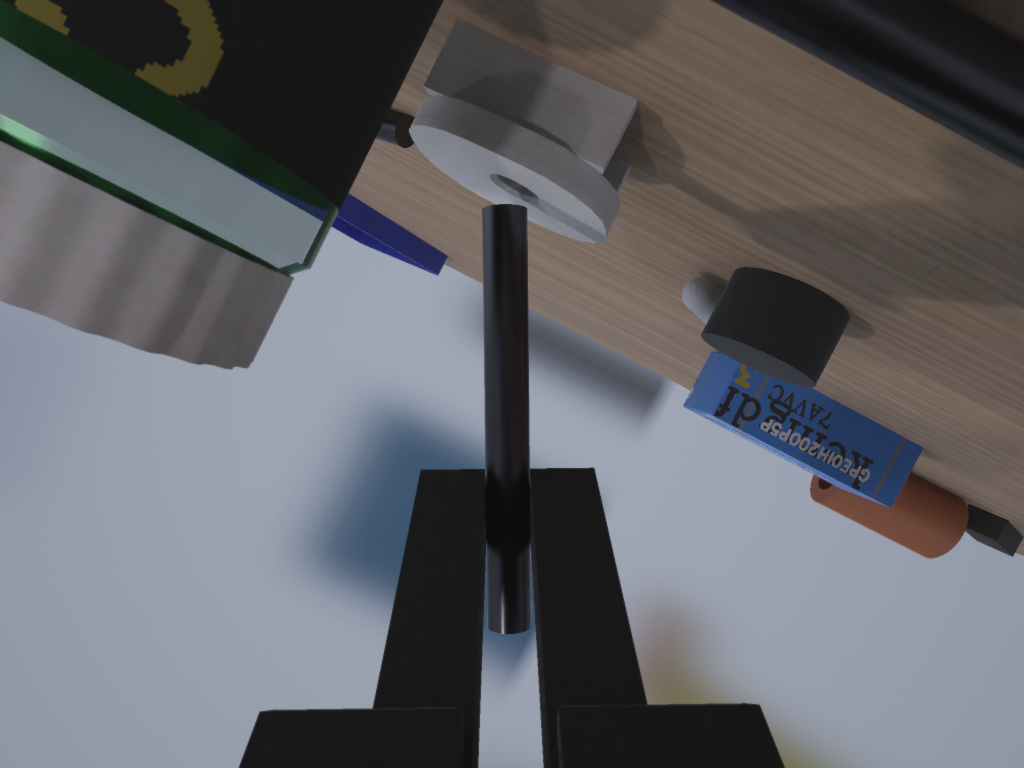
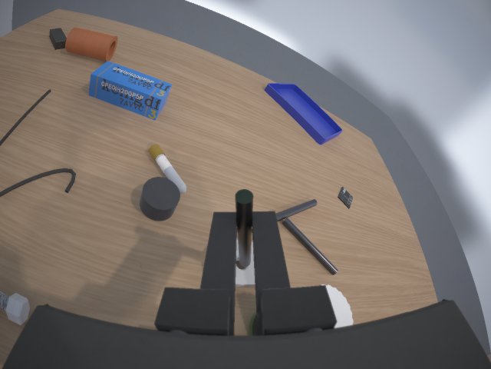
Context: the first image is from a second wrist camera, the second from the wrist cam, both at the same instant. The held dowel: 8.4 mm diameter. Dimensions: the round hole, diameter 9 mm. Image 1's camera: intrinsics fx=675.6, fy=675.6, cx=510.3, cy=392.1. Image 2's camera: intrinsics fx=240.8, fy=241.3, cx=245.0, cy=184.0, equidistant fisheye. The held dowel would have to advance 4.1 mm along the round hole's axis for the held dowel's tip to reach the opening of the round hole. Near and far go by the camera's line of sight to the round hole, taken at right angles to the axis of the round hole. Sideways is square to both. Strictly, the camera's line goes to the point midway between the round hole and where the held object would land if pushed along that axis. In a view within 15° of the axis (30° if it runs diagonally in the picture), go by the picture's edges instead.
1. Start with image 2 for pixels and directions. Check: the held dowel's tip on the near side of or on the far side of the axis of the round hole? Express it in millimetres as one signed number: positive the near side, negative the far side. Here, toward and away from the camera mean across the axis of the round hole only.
-0.2

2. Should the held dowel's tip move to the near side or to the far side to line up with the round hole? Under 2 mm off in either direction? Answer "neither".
neither

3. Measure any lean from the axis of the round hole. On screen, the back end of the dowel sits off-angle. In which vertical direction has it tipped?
Up

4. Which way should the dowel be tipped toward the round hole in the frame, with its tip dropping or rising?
rising

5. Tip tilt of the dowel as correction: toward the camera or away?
As correction, the tip should be tilted 22° toward the camera.

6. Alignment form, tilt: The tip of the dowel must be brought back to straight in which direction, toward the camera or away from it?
The tip must be brought back 22° toward the camera.
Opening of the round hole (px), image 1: (515, 189)
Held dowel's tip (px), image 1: (504, 209)
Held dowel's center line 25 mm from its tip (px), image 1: (506, 345)
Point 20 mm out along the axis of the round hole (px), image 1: (466, 287)
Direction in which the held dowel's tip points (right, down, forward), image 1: [-0.01, -1.00, -0.04]
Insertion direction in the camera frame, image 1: [0.45, -0.89, -0.04]
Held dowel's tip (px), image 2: (244, 261)
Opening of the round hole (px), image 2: (242, 263)
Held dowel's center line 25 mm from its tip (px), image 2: (244, 246)
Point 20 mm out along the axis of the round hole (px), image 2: (255, 253)
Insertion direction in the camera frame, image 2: [-0.46, 0.58, 0.67]
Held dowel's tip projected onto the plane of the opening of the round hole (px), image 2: (242, 263)
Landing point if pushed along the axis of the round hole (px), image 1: (514, 189)
